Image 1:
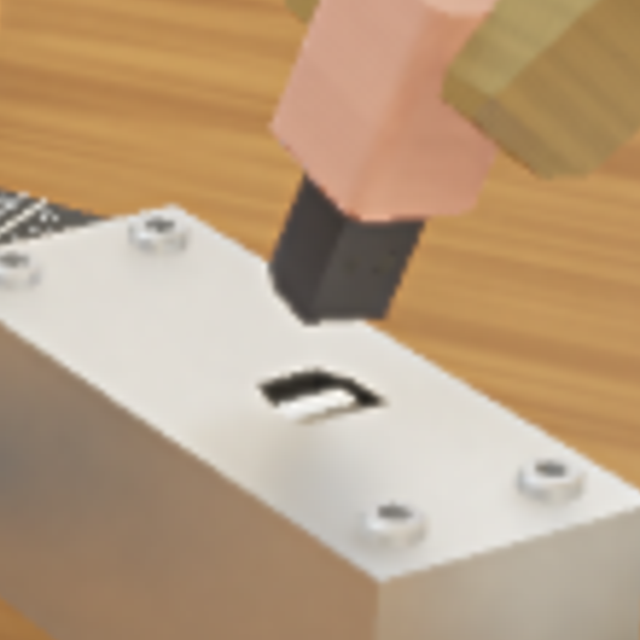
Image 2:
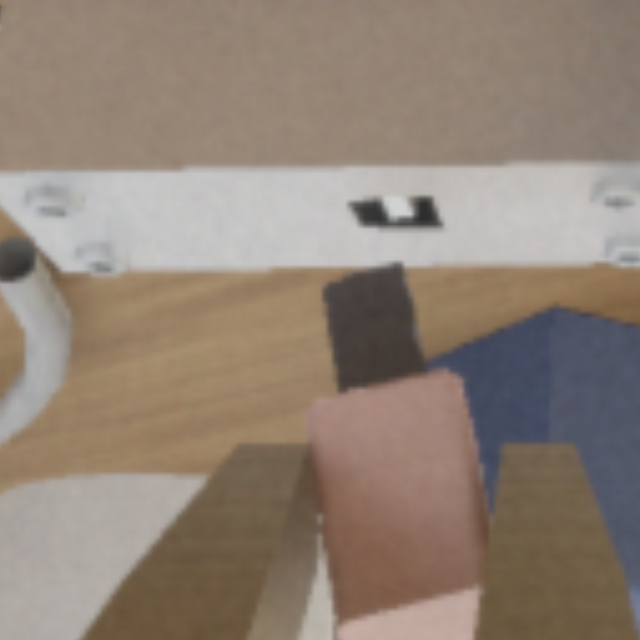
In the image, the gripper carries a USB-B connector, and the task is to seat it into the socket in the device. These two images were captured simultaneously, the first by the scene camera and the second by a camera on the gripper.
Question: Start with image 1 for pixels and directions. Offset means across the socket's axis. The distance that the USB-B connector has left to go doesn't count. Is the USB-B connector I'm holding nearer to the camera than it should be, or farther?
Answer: It's farther than it should be.
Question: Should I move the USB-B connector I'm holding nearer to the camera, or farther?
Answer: I should move it nearer.
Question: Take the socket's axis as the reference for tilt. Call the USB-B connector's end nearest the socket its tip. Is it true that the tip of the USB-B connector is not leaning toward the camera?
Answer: Yes
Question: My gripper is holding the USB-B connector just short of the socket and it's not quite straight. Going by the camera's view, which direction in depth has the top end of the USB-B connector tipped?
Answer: Toward the camera
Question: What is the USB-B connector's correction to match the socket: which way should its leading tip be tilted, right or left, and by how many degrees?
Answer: Right, 15.2 degrees
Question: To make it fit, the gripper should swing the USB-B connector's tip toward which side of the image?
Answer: Right
